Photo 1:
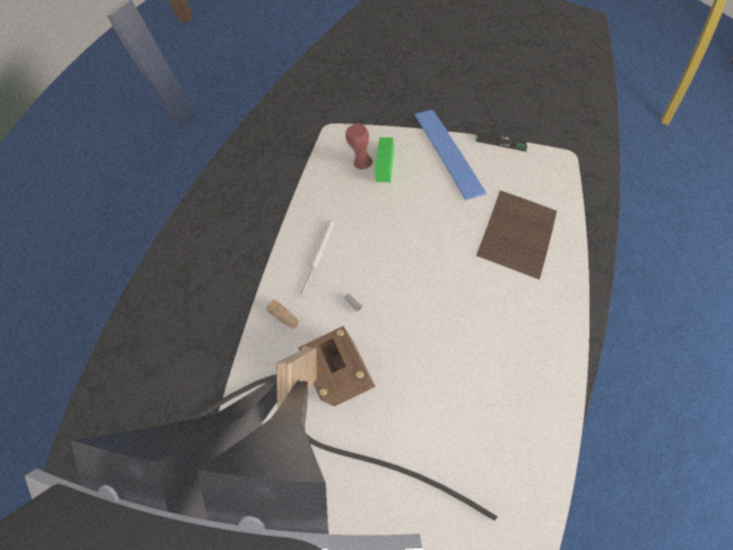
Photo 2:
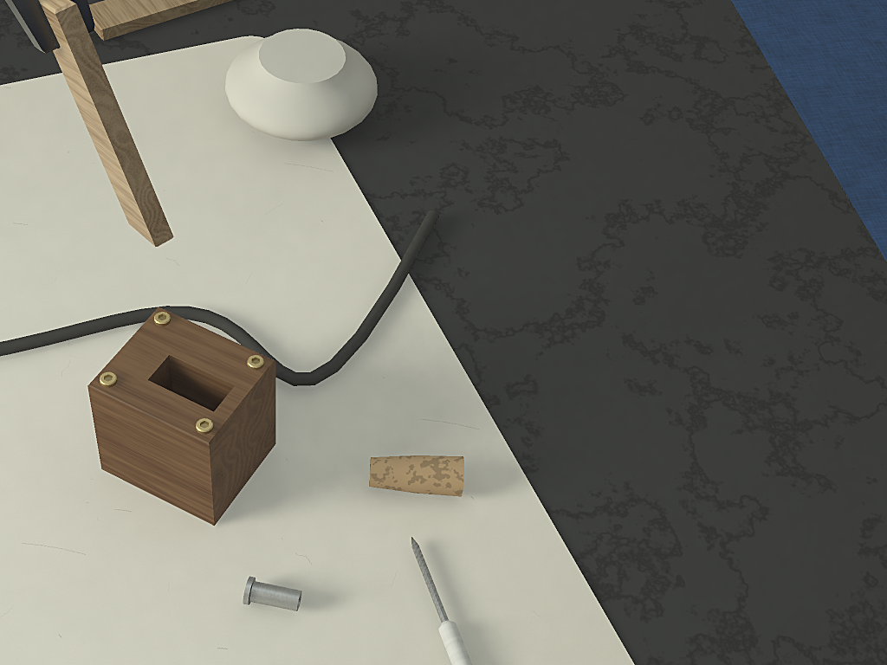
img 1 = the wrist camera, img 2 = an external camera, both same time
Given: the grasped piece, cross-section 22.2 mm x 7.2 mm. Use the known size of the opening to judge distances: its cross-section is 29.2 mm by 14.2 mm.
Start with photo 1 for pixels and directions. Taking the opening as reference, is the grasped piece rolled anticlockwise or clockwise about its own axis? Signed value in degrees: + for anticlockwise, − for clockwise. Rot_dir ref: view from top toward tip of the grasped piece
-26.7
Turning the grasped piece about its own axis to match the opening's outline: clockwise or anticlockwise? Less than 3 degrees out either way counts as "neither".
anticlockwise
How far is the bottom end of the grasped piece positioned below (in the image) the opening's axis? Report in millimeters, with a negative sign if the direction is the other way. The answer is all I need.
20.5
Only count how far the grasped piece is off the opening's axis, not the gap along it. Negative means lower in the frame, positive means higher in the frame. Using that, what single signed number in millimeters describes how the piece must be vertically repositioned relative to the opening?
+20.5 mm
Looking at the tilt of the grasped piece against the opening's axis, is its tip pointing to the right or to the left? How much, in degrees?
left, 7.4 degrees
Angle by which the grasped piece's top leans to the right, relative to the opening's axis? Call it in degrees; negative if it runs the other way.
7.4
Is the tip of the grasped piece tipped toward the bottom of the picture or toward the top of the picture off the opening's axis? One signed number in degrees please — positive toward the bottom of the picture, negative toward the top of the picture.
-19.1
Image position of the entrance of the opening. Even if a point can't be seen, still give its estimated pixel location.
(332, 355)
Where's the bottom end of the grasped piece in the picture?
(311, 363)
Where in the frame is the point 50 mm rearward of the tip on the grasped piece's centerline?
(298, 373)
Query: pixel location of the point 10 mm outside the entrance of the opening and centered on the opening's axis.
(329, 352)
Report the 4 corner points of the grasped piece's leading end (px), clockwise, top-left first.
(307, 348), (315, 348), (315, 377), (307, 377)
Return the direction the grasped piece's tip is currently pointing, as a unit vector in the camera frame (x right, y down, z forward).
[0.00, 0.11, 0.99]
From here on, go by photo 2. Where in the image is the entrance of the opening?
(191, 382)
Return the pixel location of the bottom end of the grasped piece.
(151, 232)
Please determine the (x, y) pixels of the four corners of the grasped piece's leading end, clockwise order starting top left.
(132, 225), (146, 217), (171, 238), (157, 246)
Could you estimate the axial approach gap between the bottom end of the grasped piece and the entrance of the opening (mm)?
63.0 mm
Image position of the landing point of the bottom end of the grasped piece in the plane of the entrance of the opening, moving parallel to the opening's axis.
(163, 347)
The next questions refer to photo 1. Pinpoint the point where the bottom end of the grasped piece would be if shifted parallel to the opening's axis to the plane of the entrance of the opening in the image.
(331, 378)
